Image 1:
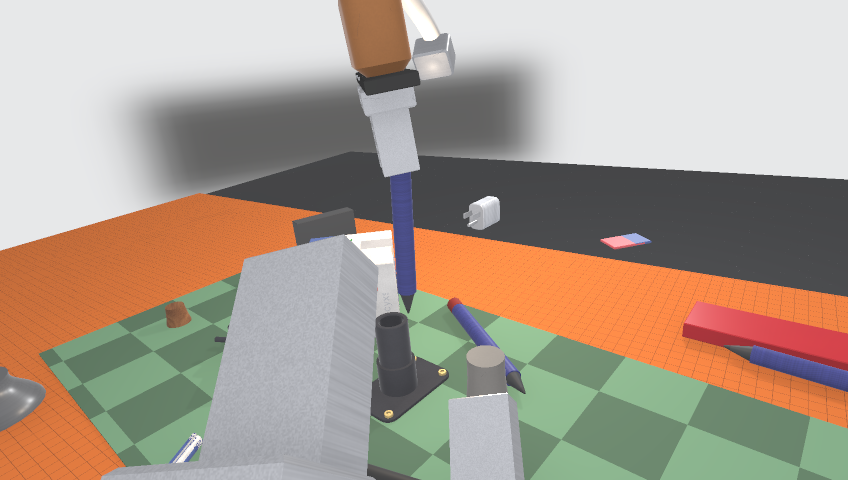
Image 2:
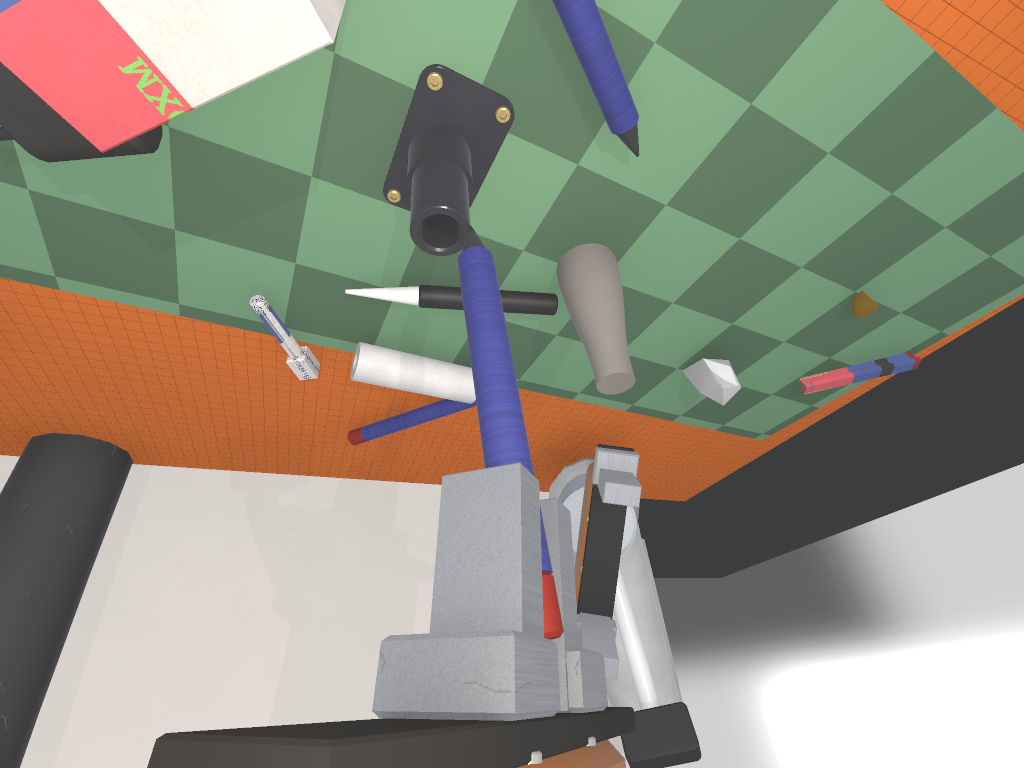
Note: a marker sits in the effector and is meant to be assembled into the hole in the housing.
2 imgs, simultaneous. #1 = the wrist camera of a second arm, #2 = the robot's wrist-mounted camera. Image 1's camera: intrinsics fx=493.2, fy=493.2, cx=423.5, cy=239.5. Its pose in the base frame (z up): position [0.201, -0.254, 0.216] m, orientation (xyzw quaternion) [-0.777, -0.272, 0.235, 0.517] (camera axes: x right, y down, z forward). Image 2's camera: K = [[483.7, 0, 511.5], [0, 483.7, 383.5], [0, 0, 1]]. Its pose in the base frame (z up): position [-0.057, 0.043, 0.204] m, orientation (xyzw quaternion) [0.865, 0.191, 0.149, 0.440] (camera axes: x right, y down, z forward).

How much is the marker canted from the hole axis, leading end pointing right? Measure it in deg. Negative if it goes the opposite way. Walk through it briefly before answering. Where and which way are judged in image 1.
Leading end at [408, 312]
50 mm back along its center line: [404, 244]
If it were straight, that would be at [400, 242]
The difference has a component of 3.3 px right
At about 1.62 px/mm, that's 3.3 / 1.62 = 2.0 mm
Its back end leans asin(2.0 / 50) = 2° that way, so its leading end points left
So: -2
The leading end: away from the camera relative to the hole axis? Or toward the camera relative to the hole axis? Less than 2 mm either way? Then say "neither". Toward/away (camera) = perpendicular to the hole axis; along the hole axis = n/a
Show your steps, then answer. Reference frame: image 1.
Image 1: leading end at [408, 312], hole at [390, 320]
Image 2: leading end at [470, 226], hole at [440, 233]
Let g be the gap along the axis, d the offset away from image 1's camera, and s the offset to the right in image 1
s ≈ 12.1 mm
In image 1 it looks 3.1 mm out along the axis: 0.87 g + 0.49 d - 0.01 s = 3.1
In image 2 it looks -2.5 mm out along the axis: 0.61 g - 0.71 d - 0.36 s = -2.5
Solving: g = 3.5 mm, d = 0.4 mm
So: neither
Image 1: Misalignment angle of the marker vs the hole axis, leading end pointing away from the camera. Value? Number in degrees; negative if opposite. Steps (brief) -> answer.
If it were straight, the marker would be seen about 61° from end-on
It's seen about 57° from end-on
Its back end leans 61 - 57 = 4° toward the camera, so its leading end points away from the camera
So: 4
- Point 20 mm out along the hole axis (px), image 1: [387, 293]
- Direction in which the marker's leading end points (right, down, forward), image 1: [0.04, 0.91, 0.42]
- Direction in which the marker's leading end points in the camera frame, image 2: [-0.15, -0.84, 0.52]
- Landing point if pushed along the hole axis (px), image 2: [469, 220]
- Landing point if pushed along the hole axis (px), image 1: [408, 317]
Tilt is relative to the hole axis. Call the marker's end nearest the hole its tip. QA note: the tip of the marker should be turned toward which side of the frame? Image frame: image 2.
Right
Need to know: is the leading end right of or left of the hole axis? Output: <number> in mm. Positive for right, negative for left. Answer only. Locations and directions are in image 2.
10.8
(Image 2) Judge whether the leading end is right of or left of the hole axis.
Right
